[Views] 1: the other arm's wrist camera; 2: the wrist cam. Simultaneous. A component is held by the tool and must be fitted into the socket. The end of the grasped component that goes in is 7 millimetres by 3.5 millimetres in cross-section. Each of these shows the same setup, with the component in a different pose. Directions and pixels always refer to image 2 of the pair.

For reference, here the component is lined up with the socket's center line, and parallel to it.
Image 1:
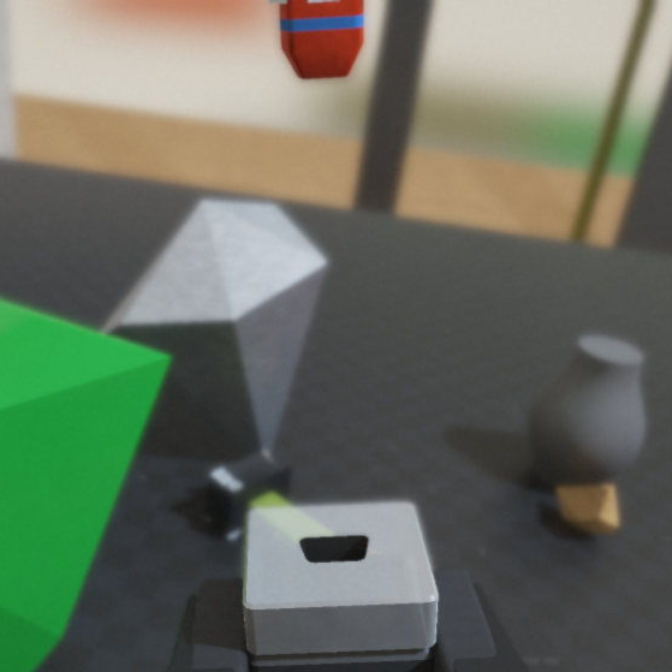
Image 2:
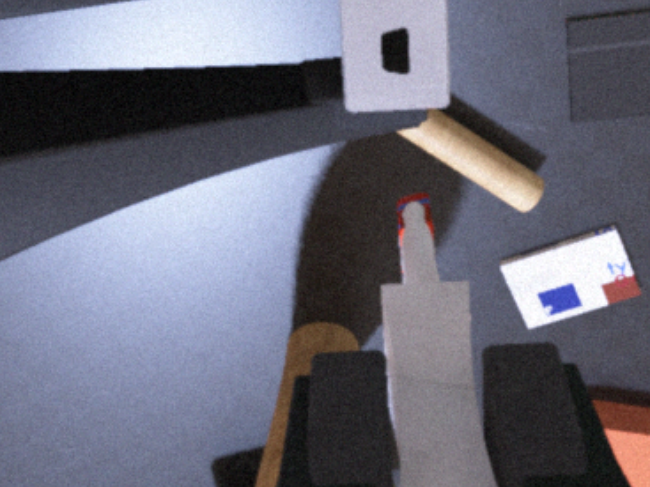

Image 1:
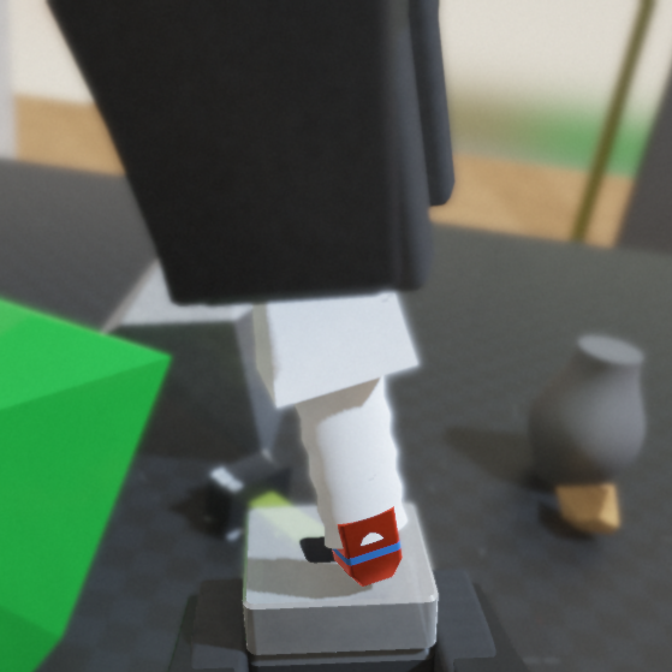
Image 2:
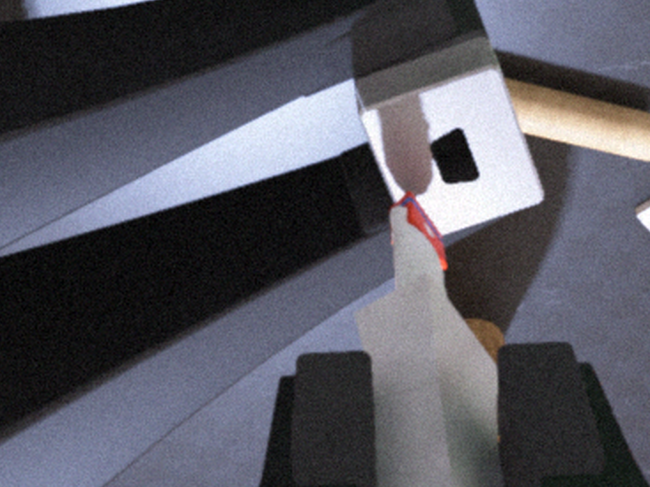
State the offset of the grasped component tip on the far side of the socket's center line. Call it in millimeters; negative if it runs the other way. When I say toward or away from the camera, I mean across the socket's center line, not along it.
4.4
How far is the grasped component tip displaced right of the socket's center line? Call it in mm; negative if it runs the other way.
-5.9
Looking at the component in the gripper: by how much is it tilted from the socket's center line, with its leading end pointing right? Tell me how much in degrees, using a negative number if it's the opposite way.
2
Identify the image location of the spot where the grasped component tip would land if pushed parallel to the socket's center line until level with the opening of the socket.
[410, 200]
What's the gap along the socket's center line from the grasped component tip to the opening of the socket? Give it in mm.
1.9 mm
